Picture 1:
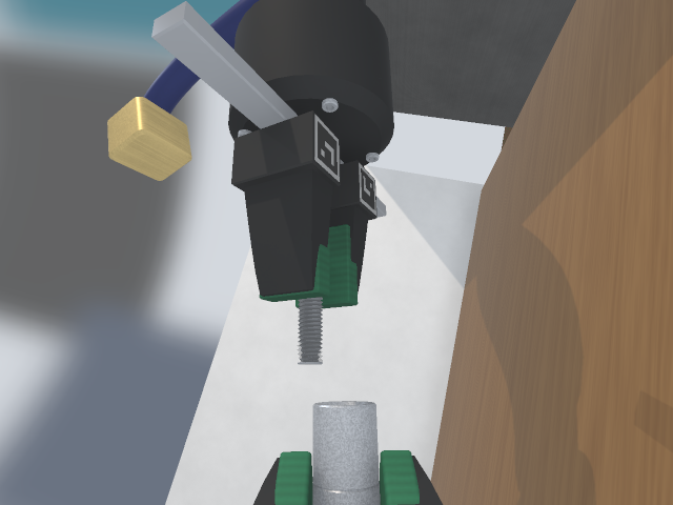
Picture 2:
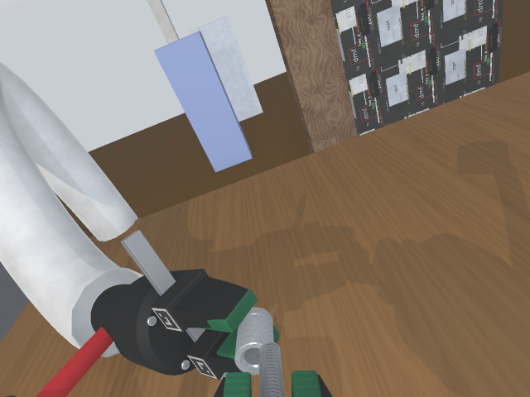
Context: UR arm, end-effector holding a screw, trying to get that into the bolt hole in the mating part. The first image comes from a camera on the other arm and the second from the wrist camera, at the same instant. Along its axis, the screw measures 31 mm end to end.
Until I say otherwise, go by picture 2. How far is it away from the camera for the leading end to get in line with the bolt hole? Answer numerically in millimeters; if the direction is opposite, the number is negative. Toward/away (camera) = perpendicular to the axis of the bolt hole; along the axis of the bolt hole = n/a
14.7

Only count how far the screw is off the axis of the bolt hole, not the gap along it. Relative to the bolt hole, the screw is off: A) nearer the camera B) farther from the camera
A

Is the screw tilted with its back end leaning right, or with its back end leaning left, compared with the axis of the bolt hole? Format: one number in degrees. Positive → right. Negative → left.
0

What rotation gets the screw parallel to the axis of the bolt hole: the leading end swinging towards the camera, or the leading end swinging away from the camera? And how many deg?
0 degrees

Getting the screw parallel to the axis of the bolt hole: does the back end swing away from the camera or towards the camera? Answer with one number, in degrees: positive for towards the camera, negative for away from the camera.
0
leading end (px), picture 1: (310, 364)
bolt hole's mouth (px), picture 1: (344, 403)
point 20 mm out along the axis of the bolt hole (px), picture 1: (343, 326)
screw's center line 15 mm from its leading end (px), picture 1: (310, 314)
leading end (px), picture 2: (269, 349)
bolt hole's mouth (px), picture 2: (254, 359)
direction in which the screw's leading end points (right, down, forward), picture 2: [-0.01, -0.29, 0.96]
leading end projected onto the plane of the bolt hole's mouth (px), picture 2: (269, 330)
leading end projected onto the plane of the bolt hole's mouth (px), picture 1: (309, 400)
